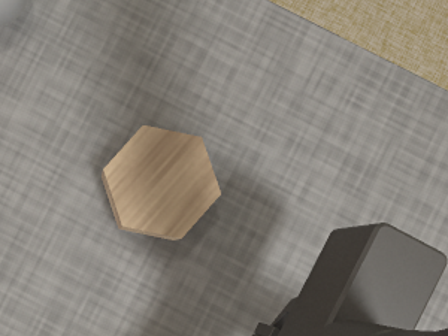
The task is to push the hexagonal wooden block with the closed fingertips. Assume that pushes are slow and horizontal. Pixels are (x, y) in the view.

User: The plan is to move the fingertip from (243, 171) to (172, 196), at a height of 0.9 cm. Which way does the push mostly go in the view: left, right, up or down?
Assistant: left

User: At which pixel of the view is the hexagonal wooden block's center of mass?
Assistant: (158, 184)

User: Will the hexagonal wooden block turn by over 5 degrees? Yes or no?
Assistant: Yes
